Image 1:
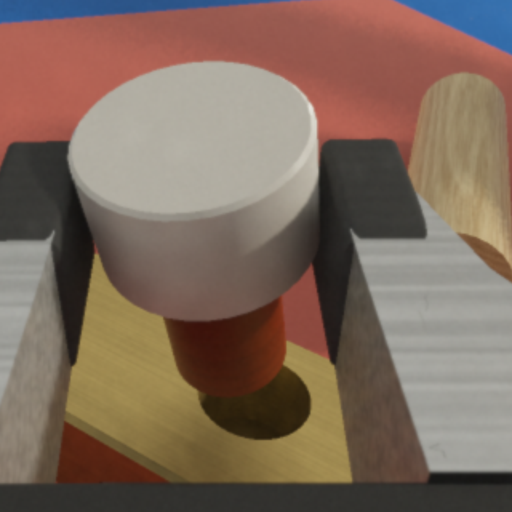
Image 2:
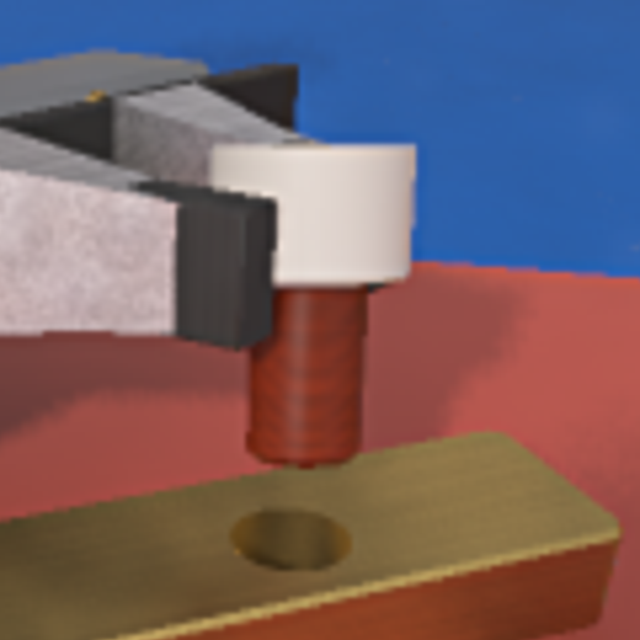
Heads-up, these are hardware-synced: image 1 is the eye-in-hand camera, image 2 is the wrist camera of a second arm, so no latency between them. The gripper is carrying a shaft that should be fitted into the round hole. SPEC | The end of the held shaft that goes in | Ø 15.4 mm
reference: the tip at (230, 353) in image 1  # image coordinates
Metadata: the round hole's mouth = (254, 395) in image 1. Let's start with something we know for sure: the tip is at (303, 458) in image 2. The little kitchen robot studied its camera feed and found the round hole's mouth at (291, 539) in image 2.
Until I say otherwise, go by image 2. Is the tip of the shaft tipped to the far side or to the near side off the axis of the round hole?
near side
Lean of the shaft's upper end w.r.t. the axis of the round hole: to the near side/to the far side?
far side
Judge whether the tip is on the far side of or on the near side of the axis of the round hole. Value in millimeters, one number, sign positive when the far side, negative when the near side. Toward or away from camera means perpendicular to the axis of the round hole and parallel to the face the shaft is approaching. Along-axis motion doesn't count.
+5.0
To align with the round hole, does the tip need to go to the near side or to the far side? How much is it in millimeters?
near side, 5.0 mm
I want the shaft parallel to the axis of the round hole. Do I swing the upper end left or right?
right
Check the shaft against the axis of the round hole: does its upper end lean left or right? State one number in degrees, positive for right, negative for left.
-4
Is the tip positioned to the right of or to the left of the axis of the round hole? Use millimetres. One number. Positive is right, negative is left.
+0.5
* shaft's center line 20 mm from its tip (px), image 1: (212, 255)
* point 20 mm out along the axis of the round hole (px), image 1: (273, 288)
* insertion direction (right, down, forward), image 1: [-0.08, 0.83, 0.55]
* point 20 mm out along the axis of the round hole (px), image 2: (305, 403)
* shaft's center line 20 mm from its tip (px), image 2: (308, 304)
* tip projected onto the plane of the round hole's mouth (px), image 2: (296, 521)
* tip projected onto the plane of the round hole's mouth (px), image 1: (223, 402)
